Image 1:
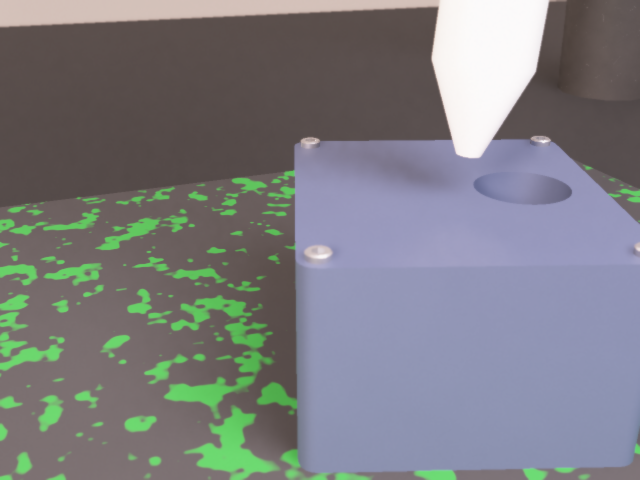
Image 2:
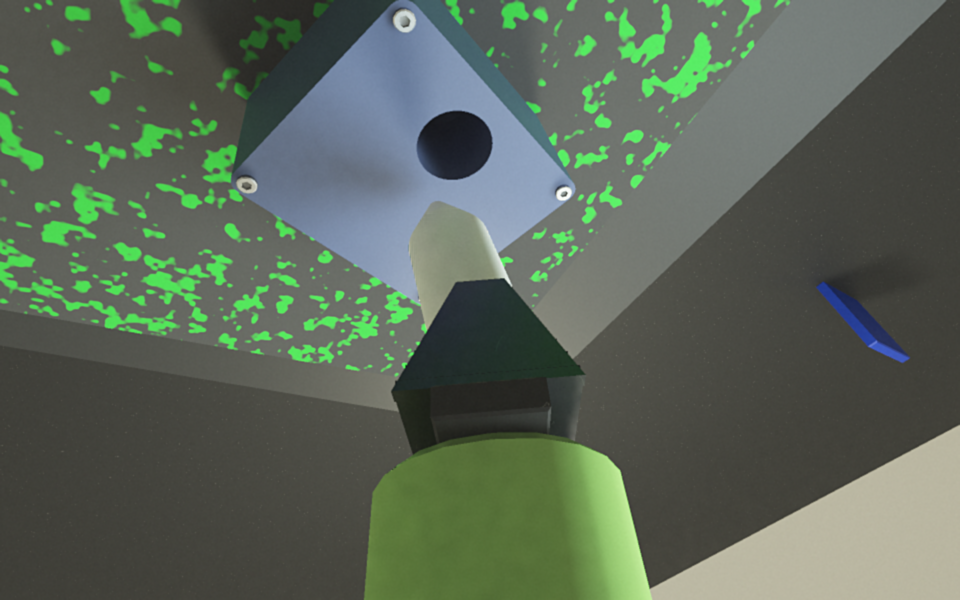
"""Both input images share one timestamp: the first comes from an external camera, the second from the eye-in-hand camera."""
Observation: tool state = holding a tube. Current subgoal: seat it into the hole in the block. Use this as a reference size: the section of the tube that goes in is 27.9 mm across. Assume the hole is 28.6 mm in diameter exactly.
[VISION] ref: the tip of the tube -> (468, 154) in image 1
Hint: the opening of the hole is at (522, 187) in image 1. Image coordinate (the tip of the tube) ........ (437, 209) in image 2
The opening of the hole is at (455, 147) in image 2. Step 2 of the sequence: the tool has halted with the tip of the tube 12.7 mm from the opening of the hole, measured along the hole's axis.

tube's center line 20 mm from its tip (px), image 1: (480, 83)
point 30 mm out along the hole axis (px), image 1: (532, 87)
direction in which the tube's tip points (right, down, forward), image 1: [-0.10, 0.94, 0.33]
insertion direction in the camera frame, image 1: [0.00, 0.92, 0.40]
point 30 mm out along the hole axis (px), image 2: (469, 193)
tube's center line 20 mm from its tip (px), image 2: (446, 237)
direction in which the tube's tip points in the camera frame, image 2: [-0.24, -0.63, 0.74]
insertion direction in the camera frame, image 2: [-0.20, -0.71, 0.67]
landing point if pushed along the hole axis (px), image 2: (432, 189)
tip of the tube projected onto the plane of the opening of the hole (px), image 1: (465, 196)
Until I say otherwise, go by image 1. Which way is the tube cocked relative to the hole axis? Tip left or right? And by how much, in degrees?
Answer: 4 degrees left
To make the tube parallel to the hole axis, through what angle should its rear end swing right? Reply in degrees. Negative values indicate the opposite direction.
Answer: -4
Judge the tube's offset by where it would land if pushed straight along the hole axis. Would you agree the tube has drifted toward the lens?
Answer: Yes
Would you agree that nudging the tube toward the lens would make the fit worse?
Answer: Yes
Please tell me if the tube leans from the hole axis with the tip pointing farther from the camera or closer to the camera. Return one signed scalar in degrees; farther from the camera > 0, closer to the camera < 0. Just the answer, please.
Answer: -5
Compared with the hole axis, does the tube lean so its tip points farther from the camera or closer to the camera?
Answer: closer
